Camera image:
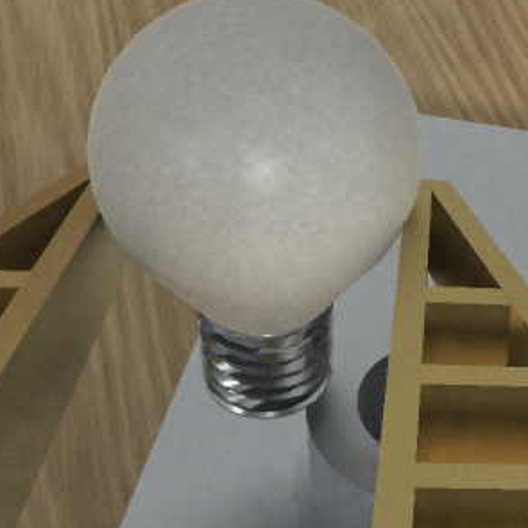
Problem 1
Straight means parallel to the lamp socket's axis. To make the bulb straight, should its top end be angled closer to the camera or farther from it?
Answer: It should be angled closer to the camera.
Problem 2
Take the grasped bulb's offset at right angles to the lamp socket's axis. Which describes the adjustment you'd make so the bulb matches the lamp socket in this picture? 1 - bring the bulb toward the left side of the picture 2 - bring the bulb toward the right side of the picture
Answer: 2
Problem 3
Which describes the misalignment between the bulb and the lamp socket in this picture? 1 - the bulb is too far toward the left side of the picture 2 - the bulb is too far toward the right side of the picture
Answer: 1
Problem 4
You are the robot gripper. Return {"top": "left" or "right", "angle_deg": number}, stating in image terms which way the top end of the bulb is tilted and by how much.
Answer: {"top": "right", "angle_deg": 2}
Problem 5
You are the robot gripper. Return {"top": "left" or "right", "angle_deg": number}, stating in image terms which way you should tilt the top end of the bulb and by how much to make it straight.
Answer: {"top": "left", "angle_deg": 2}
